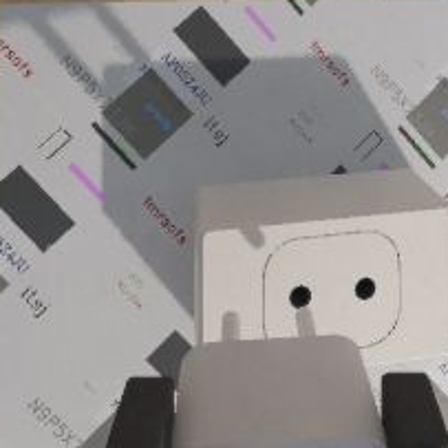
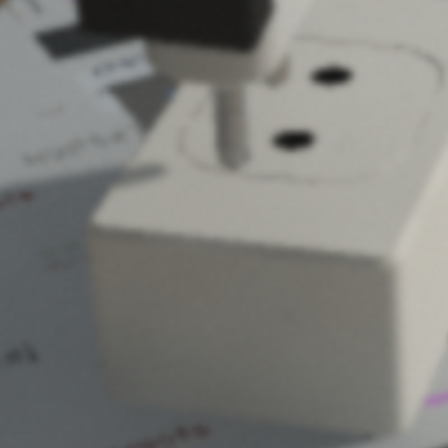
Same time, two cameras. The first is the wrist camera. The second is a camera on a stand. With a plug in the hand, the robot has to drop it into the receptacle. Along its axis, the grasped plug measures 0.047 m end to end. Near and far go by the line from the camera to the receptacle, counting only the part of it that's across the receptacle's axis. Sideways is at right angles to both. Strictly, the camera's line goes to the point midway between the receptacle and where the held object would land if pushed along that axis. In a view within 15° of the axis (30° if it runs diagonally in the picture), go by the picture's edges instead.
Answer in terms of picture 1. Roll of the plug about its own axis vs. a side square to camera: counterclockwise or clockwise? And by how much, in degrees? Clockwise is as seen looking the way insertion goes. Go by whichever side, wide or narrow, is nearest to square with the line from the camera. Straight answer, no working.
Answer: Clockwise, 5 degrees
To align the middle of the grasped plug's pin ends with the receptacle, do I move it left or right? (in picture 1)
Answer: Right
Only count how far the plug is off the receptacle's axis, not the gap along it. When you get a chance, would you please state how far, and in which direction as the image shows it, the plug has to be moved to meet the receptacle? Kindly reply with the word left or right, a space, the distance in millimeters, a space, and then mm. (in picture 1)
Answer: right 18.4 mm
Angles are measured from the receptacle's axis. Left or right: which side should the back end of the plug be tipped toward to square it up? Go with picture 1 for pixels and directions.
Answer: Right
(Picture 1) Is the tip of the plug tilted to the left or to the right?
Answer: The tip is tilted to the right.
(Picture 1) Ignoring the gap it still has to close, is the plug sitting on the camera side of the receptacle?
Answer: Yes
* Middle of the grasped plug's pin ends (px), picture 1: (267, 315)
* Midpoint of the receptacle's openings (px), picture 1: (333, 292)
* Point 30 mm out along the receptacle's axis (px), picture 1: (369, 369)
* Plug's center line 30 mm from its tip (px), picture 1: (275, 414)
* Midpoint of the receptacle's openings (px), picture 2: (312, 107)
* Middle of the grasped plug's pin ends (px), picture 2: (254, 120)
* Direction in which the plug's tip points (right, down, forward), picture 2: [0.06, 0.72, 0.69]
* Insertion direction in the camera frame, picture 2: [0.07, 0.80, 0.59]
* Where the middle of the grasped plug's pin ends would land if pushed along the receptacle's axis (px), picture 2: (258, 177)
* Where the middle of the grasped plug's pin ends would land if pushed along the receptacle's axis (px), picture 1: (261, 295)
